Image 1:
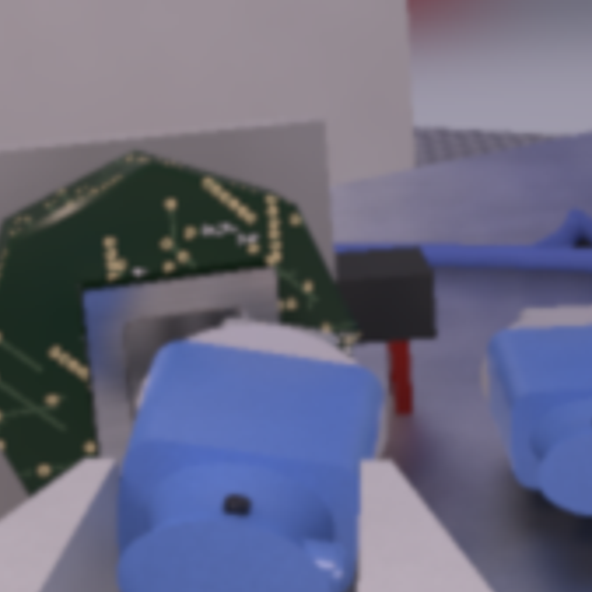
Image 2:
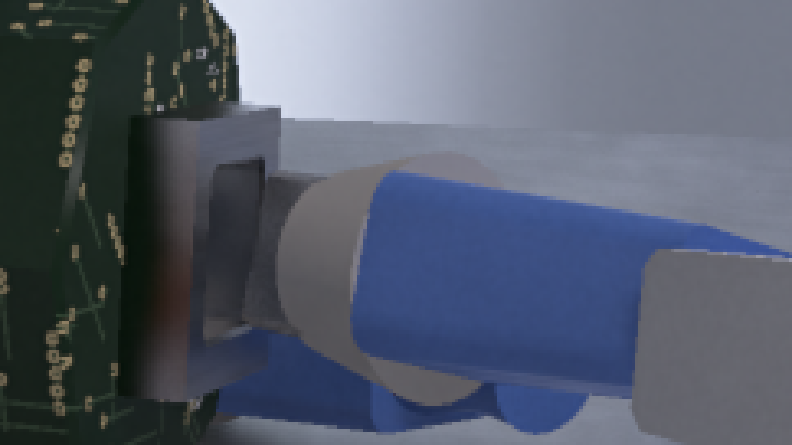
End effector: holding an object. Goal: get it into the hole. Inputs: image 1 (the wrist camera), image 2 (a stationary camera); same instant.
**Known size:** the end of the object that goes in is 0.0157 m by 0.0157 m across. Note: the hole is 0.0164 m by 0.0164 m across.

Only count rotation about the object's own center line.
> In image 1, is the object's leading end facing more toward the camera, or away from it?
Away

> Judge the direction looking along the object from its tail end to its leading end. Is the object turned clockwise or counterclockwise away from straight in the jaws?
Clockwise

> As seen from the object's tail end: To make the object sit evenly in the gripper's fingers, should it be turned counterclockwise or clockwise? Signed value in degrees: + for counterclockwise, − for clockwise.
+8

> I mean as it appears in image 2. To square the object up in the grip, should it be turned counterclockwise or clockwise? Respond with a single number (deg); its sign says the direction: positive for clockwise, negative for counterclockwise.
-8

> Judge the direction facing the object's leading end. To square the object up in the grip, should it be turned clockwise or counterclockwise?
Clockwise
